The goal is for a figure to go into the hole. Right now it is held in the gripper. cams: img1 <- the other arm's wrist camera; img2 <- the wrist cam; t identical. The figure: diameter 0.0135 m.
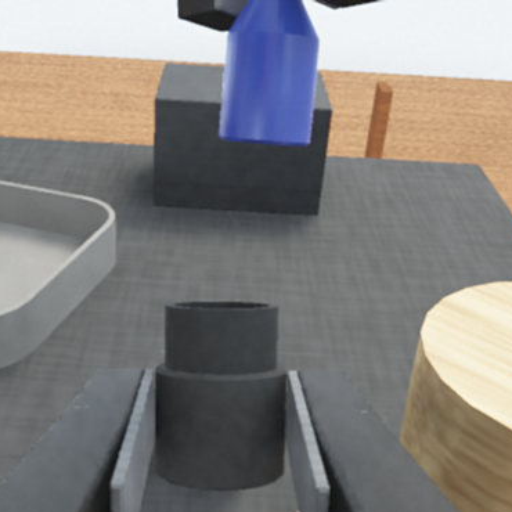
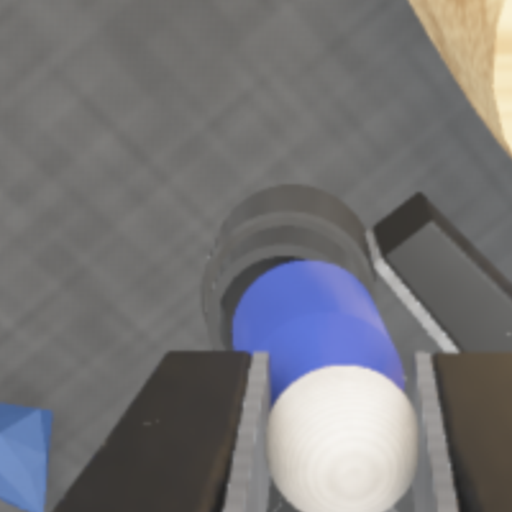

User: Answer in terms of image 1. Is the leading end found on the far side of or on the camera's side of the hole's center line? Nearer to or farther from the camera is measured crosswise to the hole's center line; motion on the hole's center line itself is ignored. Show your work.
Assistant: Image 1: leading end at (264, 142), hole at (221, 304)
Image 2: leading end at (304, 328), hole at (285, 321)
Let g be the gap along the axis, d the offset away from image 1's camera, and s the offset to the right in image 1
s ≈ 6.0 mm
In image 1 it looks 24.1 mm out along the axis: 1.0 g + 0.07 d = 24.1
In image 2 it looks 1.9 mm across the axis (right is positive): -0.7 d + 0.71 s = 1.9
Solving: g = 23.9 mm, d = 3.4 mm
Answer: far side
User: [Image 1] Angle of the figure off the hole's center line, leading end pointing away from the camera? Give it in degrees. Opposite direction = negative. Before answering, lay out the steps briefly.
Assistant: Leading end at (264, 142)
10 mm back along its center line: (270, 71)
If it were straight, that would be at (265, 72)
The difference has a component of 1.9 px towards the camera
At about 1.41 px/mm, that's 1.9 / 1.41 = 1.3 mm
Its rear end leans asin(1.3 / 10) = 7° that way, so its leading end points away from the camera
Answer: +7
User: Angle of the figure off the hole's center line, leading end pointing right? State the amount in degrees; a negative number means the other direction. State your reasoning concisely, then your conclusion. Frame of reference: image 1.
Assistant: Leading end at (264, 142)
10 mm back along its center line: (270, 71)
If it were straight, that would be at (265, 72)
The difference has a component of 4.8 px right
At about 6.85 px/mm, that's 4.8 / 6.85 = 0.7 mm
Its rear end leans asin(0.7 / 10) = 4° that way, so its leading end points left
Answer: -4
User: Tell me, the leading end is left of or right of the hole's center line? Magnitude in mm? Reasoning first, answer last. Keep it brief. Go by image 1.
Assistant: Leading end at (264, 142), hole at (221, 304)
Gap along the axis ≈ 24.0 mm
Pushed straight in, it lands at (260, 303)
Its miss has a component of 39.1 px right
Scale that way ≈ 6.56 px/mm
Offset = 39.1 / 6.56 = 6.0 mm
Answer: right, 6.0 mm
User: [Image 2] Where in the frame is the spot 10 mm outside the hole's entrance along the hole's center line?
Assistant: (281, 348)
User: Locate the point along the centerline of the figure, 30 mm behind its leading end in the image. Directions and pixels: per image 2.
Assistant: (350, 466)
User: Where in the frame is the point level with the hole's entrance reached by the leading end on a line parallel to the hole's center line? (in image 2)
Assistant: (310, 265)
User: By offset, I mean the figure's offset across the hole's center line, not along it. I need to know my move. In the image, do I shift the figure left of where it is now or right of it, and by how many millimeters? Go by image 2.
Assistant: Left of it, 2.0 mm
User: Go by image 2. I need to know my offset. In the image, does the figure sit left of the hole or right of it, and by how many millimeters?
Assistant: Right of it, 2.0 mm
